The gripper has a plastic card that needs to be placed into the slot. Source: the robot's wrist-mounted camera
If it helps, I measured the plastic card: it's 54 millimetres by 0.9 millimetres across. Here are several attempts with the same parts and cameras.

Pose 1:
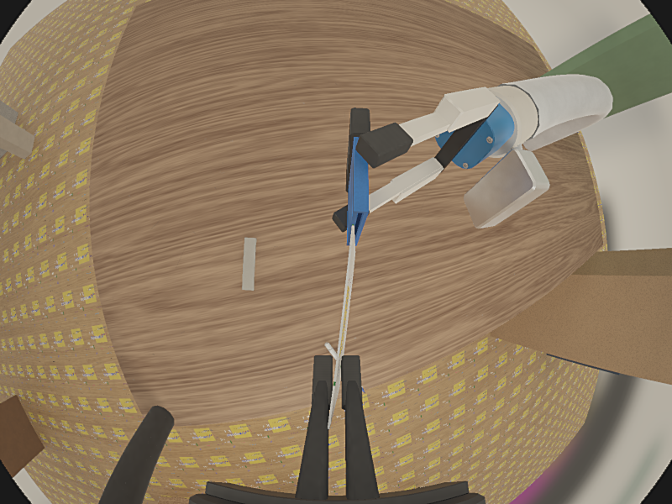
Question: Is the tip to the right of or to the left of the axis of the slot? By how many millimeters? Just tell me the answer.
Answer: Left, 0.5 mm

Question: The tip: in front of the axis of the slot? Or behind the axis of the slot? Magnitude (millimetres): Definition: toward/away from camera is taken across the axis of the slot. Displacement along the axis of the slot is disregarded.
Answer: Behind, 4.8 mm
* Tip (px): (354, 240)
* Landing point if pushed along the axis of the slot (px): (354, 235)
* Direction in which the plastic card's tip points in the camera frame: [0.12, -0.97, 0.20]

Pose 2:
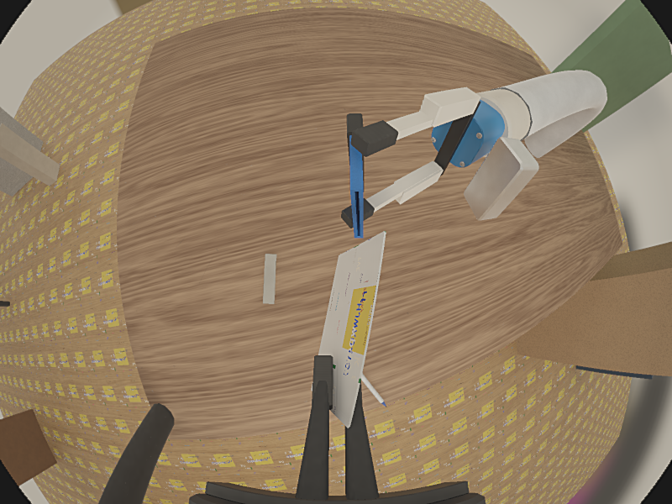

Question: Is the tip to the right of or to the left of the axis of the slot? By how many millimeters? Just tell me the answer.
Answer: 0.0 mm

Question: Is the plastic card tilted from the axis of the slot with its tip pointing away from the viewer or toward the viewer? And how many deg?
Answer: 0°

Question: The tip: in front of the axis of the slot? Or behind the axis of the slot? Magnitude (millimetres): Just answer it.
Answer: 0.0 mm
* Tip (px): (358, 245)
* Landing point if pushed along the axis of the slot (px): (358, 218)
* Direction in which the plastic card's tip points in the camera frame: [0.19, -0.94, 0.30]

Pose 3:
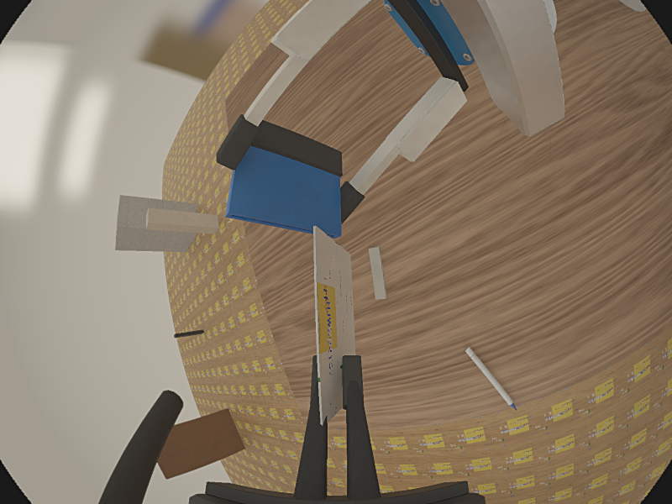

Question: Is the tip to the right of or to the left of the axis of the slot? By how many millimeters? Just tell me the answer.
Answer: Right, 23.2 mm

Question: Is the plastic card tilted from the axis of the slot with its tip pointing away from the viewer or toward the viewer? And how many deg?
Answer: Away, 2°

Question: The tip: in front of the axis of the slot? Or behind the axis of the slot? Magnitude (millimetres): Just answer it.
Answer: Behind, 16.3 mm
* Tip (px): (335, 242)
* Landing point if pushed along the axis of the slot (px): (335, 237)
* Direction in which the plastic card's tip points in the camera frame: [-0.04, -0.96, 0.27]
